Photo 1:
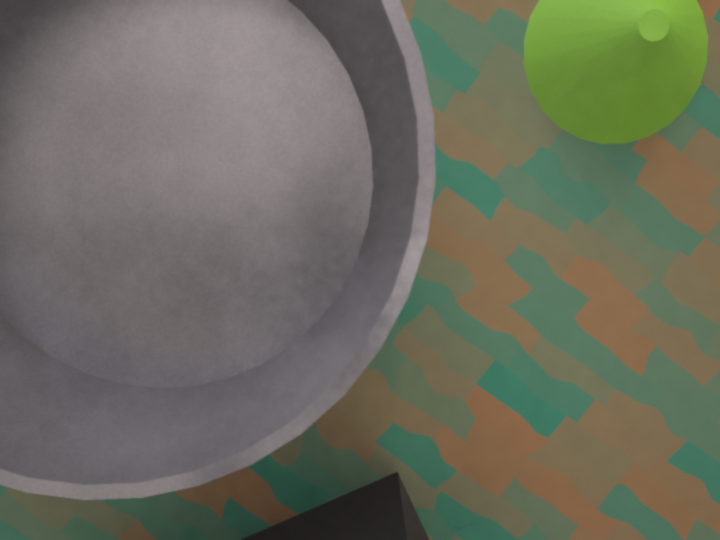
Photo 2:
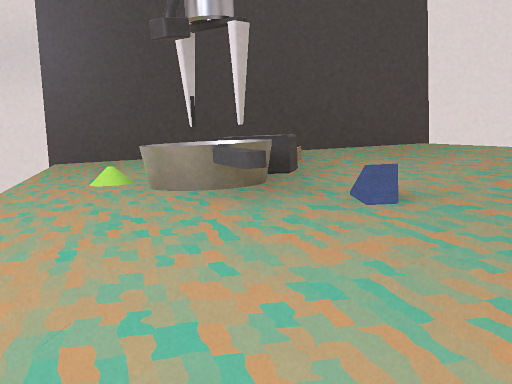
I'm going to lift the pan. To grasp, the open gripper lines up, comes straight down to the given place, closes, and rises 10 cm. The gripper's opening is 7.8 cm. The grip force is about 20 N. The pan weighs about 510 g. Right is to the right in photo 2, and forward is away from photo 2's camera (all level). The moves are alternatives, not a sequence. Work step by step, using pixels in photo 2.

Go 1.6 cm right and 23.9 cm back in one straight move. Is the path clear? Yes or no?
Path of the gripper's tip: (215, 125) to (215, 125)
Height above the table: 6.4 cm to 6.4 cm
Nothing is in the way.
Answer: Yes

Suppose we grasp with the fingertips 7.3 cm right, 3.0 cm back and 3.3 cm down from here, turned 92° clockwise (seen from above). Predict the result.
Open fingertips: (253, 152) and (293, 148)
Their height above the table: 3.1 cm
Way in: a finger hits the mallet at (291, 137).
Answer: A finger hits the mallet on the way in.
